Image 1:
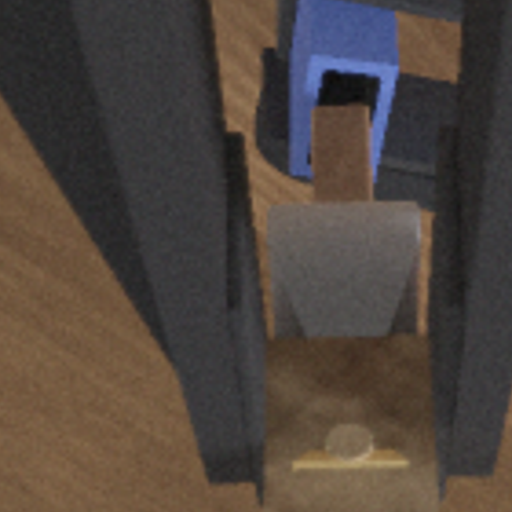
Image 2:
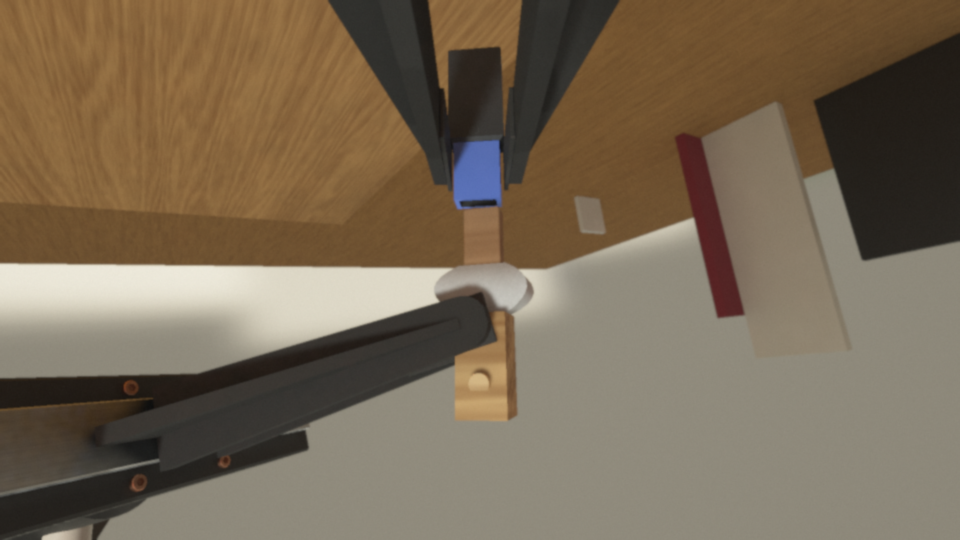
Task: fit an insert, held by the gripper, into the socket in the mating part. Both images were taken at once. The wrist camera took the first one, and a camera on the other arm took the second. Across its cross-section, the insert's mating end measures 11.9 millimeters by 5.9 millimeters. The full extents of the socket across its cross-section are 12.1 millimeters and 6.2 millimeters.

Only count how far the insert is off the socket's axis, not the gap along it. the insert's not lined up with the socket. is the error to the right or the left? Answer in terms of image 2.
to the right
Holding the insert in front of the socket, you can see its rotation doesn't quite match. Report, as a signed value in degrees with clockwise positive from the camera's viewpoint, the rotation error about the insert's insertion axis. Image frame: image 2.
-10 degrees
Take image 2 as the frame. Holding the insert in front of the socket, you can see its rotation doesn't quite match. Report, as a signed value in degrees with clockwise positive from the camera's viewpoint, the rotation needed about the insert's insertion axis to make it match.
+10 degrees
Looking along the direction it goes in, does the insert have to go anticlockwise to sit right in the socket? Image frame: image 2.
No
